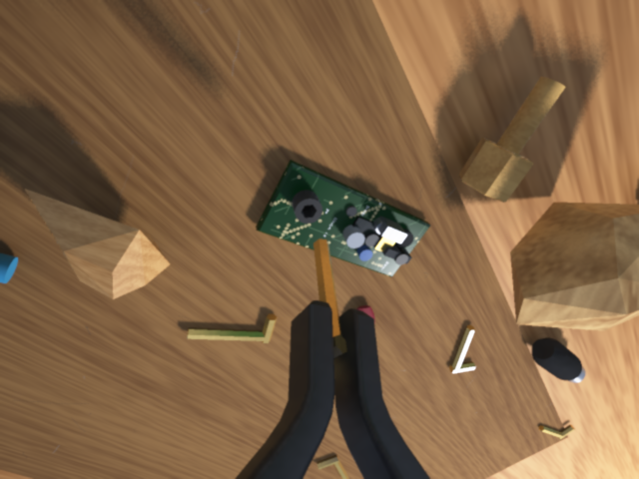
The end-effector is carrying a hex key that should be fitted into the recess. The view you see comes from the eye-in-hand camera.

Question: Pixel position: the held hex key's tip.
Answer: (321, 243)
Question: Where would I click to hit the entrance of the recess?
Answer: (308, 211)
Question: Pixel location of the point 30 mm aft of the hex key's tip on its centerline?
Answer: (333, 344)
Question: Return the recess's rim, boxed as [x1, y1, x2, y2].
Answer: [301, 204, 316, 218]
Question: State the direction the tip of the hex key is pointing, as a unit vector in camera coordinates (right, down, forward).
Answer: [-0.08, -0.70, 0.71]
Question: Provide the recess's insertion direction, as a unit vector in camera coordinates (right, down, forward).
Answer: [-0.21, -0.54, 0.81]
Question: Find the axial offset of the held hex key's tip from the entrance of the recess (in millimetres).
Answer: 17.8 mm
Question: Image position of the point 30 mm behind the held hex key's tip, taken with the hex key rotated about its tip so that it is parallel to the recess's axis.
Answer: (352, 325)
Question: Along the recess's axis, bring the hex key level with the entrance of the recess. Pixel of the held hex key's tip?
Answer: (308, 211)
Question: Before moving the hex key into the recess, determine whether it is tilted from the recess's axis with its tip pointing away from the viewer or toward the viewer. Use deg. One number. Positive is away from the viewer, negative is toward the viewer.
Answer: -8
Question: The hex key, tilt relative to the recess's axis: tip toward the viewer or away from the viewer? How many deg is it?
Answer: Toward, 8°
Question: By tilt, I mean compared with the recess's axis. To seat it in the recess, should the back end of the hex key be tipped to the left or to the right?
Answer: right
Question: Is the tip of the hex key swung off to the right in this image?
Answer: Yes.
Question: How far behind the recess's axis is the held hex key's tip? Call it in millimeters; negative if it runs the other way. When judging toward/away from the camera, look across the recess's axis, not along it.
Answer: 0.1
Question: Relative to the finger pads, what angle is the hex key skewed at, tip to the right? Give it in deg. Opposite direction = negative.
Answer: 0
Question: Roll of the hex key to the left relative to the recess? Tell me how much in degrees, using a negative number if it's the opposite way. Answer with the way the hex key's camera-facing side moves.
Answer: -13
